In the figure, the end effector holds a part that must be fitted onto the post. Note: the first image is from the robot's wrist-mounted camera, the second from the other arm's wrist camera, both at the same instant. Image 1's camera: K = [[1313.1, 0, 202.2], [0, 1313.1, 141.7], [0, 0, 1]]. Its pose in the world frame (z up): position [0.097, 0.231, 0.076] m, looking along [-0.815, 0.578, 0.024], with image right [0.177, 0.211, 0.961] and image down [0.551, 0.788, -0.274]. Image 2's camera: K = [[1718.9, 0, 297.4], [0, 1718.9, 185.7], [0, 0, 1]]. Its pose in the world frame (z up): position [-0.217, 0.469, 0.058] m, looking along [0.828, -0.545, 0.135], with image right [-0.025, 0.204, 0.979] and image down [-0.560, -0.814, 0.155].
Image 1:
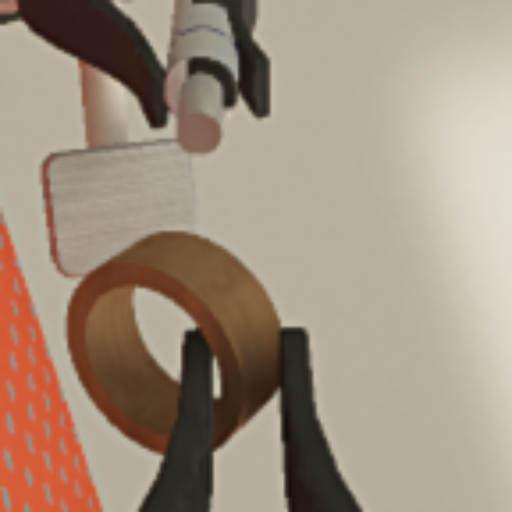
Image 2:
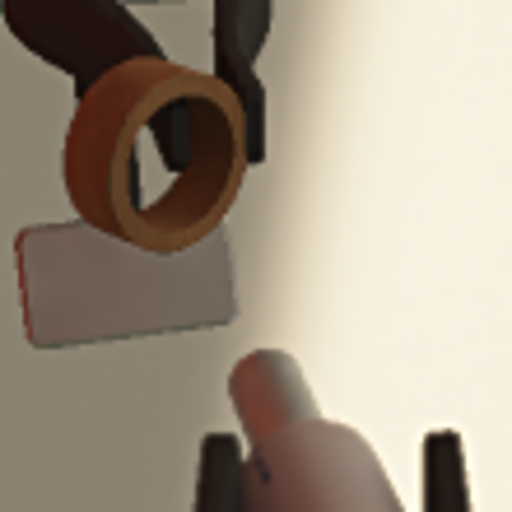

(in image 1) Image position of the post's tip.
(198, 134)
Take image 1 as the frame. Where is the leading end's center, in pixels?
(197, 325)
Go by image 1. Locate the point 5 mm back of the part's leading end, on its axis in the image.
(174, 343)
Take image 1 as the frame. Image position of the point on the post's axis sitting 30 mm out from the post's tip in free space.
(194, 212)
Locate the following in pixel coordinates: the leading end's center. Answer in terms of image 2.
(182, 163)
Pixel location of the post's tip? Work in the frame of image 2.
(265, 382)
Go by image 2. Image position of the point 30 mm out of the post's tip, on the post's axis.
(215, 261)
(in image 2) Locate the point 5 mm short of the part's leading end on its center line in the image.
(158, 155)
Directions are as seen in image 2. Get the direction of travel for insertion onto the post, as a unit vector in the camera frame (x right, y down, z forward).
[0.22, 0.37, -0.90]
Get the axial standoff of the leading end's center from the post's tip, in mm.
63.5 mm
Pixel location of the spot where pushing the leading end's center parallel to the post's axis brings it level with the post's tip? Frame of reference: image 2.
(278, 388)
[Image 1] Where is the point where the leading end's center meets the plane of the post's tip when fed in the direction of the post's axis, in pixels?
(206, 129)
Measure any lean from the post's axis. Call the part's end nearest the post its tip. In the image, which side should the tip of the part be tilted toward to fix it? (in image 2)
Left
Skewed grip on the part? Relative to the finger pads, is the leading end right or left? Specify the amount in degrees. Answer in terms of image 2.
right, 32°
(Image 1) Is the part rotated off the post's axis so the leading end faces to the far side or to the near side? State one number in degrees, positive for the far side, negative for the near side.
-2
